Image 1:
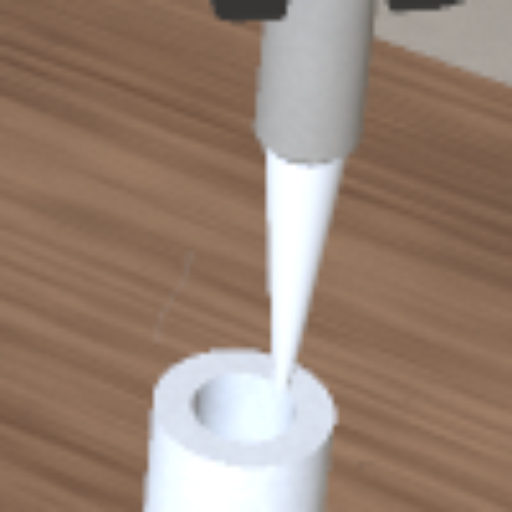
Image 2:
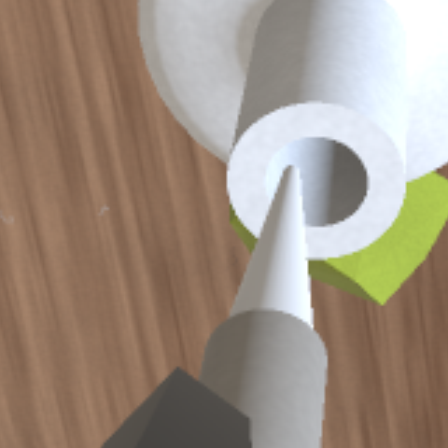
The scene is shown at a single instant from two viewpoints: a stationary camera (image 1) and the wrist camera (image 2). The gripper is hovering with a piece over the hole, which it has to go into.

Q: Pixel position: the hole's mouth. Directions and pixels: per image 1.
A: (243, 407)
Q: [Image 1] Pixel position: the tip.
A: (281, 386)
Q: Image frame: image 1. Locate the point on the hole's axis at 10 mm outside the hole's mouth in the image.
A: (253, 304)
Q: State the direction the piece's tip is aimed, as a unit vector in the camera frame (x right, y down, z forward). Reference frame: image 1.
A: [0.03, 0.82, 0.57]
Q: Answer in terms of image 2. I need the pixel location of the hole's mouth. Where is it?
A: (316, 182)
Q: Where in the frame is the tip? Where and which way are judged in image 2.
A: (291, 172)
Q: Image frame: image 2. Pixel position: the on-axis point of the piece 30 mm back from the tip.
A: (257, 420)
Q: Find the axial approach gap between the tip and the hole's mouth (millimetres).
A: 2 mm
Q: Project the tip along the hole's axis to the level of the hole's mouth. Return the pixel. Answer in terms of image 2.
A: (293, 158)
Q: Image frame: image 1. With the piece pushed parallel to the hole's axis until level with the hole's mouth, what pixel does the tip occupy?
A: (279, 407)
